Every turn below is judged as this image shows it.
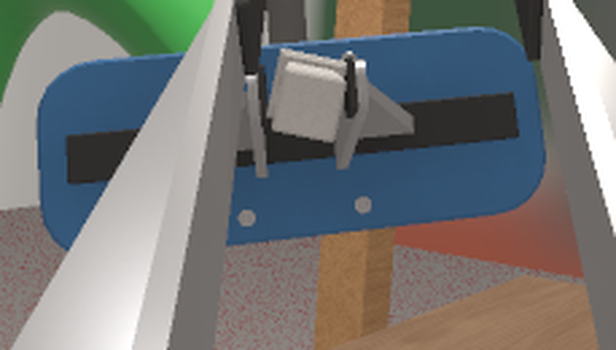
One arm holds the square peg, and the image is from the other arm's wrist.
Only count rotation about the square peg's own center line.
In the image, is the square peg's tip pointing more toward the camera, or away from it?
Toward
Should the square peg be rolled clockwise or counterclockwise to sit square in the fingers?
Counterclockwise
